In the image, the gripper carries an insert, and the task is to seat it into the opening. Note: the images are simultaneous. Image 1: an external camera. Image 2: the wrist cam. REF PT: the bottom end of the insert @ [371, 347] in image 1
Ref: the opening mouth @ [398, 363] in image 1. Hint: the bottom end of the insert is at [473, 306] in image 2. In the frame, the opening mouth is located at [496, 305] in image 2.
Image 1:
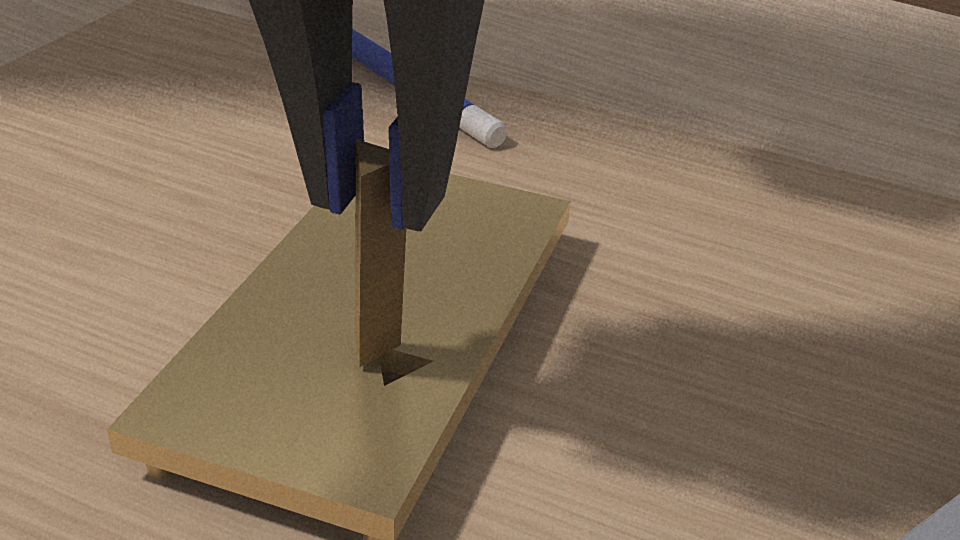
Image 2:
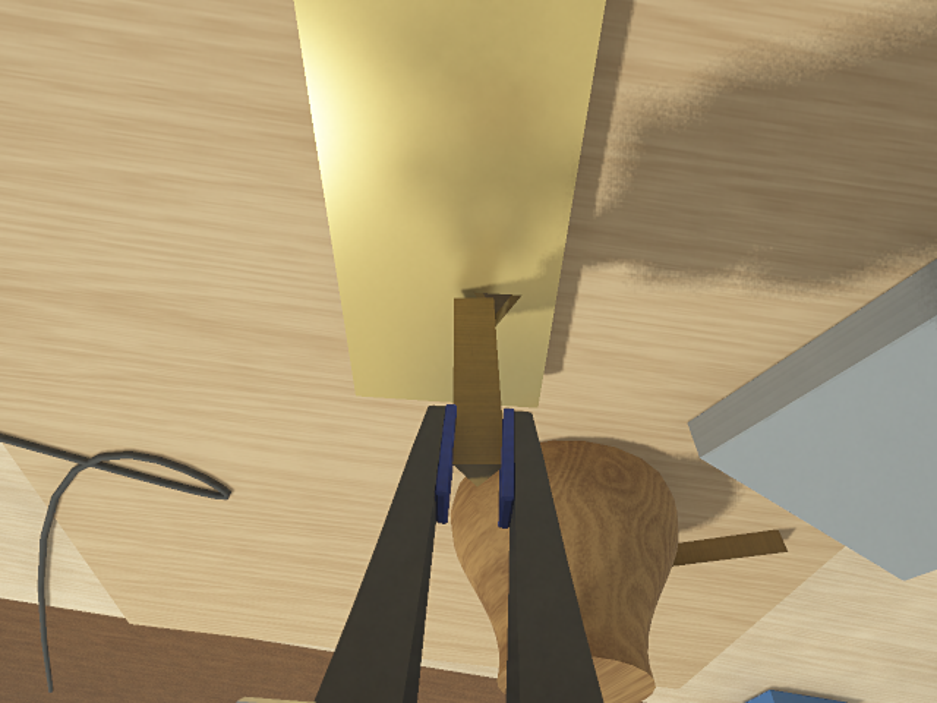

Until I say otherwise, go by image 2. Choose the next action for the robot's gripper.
Tilt the insert's back end 5 degrees to the left and 7 degrees toward the viewer, pivoting on its tip. Move the insert 6 mm to the right. Then push it straight in.
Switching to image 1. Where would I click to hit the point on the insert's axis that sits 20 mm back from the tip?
[373, 273]
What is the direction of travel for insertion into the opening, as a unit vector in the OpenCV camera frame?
[-0.05, 0.81, 0.58]
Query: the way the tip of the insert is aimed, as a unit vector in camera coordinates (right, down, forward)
[-0.08, 0.72, 0.69]
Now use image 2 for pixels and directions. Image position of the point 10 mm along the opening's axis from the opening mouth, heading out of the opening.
[496, 329]
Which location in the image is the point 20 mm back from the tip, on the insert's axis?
[475, 366]
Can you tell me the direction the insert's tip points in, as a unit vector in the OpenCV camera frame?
[-0.01, -0.73, 0.68]
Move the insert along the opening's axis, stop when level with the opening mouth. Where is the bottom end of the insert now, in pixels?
[473, 302]
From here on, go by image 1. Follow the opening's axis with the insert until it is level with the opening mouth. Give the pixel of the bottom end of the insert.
[371, 354]
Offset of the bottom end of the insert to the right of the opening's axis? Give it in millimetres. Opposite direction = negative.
-5
